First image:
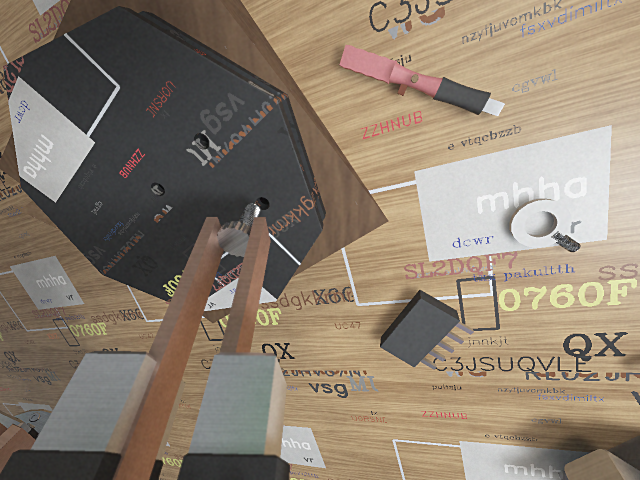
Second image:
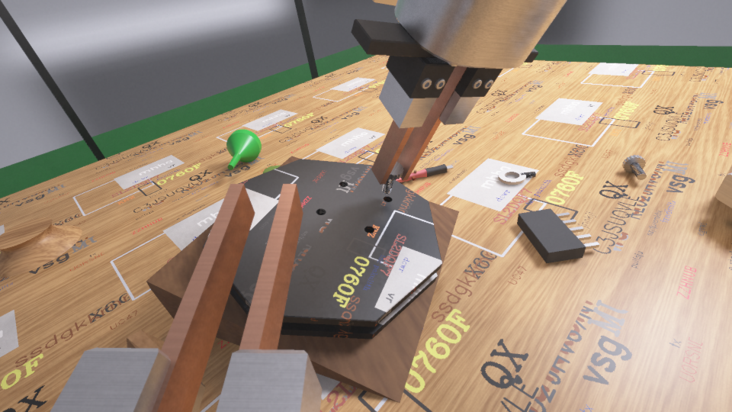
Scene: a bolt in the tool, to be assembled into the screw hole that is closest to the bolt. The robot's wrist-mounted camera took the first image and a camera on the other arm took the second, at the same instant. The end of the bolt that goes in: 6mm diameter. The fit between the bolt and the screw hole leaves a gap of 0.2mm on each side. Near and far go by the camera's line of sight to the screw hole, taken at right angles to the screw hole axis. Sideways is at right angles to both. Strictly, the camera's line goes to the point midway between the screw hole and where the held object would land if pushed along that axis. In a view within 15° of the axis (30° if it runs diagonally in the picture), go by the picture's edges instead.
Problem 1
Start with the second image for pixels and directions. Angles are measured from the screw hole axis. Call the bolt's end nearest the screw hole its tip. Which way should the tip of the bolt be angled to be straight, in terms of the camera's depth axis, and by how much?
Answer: Toward the camera, 6°
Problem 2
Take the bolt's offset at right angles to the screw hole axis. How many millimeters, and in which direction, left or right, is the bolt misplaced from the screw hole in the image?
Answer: 2.1 mm, left
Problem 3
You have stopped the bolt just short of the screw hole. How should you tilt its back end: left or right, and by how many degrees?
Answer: Left, 4°
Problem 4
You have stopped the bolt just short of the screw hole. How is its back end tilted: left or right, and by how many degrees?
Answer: Right, 4°
